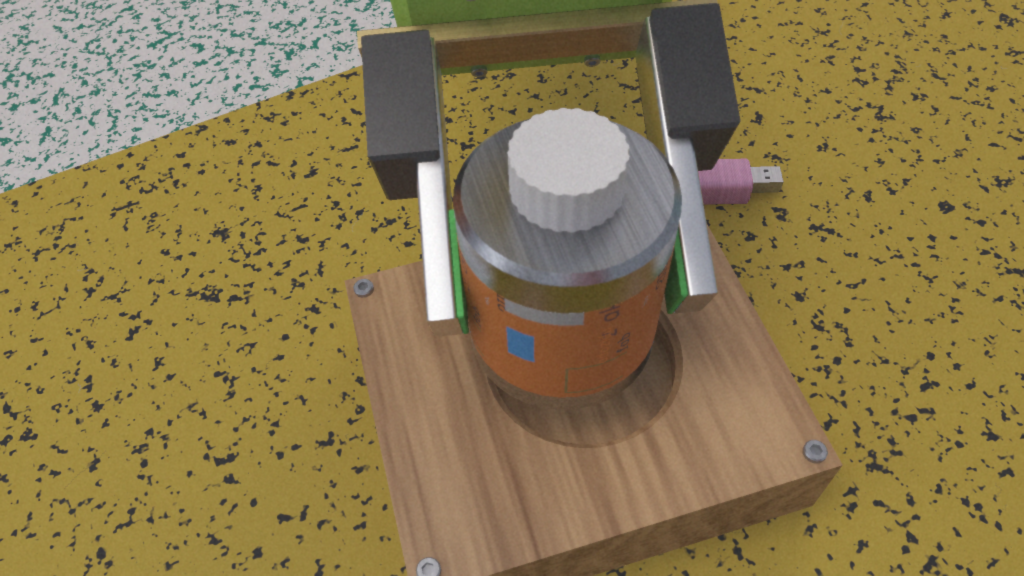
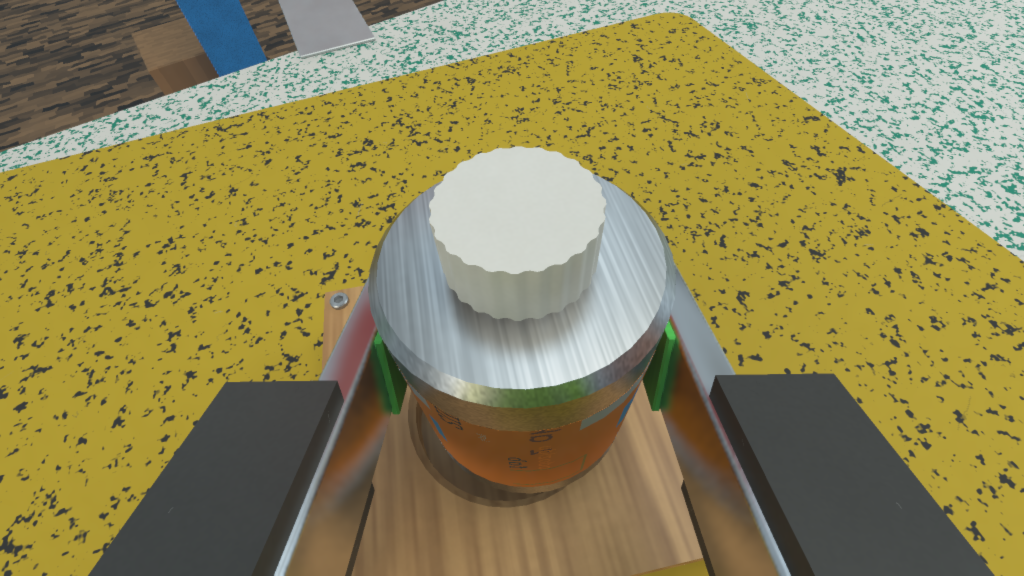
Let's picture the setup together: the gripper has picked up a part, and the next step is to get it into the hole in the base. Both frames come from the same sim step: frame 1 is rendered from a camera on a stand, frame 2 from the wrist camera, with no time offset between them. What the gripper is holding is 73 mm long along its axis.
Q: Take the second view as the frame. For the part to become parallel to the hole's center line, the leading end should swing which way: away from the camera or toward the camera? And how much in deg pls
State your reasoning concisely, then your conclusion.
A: Leading end at [526, 394]
50 mm back along its center line: [521, 292]
If it were straight, that would be at [525, 291]
The difference has a component of 0.7 px toward the camera
At about 4.33 px/mm, that's 0.7 / 4.33 = 0.2 mm
Its upper end leans asin(0.2 / 50) = 0° that way
Answer: 0 degrees
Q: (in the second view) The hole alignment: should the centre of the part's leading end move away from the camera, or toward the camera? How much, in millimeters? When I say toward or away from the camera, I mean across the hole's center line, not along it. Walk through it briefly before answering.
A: The second view: leading end at [526, 394], hole at [505, 401]
The first view: leading end at [561, 331], hole at [583, 356]
Let g be the gap along the axis, d the offset away from the second view's camera, and s the offset to the right in the second view
s ≈ 6.1 mm
In the second view it looks 1.3 mm out along the axis: 0.37 g + 0.93 d - 0.05 s = 1.3
In the first view it looks 6.8 mm out along the axis: 0.5 g - 0.84 d - 0.2 s = 6.8
Solving: g = 11.4 mm, d = -2.8 mm
Answer: Away, 2.8 mm
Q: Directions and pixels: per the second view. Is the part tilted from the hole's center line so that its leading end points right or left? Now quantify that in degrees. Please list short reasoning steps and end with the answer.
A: Leading end at [526, 394]
50 mm back along its center line: [521, 292]
If it were straight, that would be at [525, 291]
The difference has a component of 4.1 px left
At about 5.27 px/mm, that's 4.1 / 5.27 = 0.8 mm
Its upper end leans asin(0.8 / 50) = 1° that way, so its leading end points right
Answer: Right, 1 degree
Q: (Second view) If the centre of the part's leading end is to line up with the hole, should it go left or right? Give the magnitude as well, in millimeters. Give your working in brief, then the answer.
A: Leading end at [526, 394], hole at [505, 401]
Gap along the axis ≈ 11.4 mm
Pushed straight in, it lands at [526, 408]
Its miss has a component of 20.4 px right
Scale that way ≈ 3.33 px/mm
Offset = 20.4 / 3.33 = 6.1 mm
Answer: Left, 6.1 mm
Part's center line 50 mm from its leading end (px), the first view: [565, 219]
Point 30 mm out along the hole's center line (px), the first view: [586, 300]
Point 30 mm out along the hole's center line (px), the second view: [500, 355]
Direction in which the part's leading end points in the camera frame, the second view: [0.05, 0.57, 0.82]
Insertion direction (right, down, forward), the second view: [0.03, 0.58, 0.82]
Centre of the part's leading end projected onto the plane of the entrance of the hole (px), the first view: [561, 351]
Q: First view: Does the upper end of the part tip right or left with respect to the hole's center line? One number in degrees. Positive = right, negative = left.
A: 1
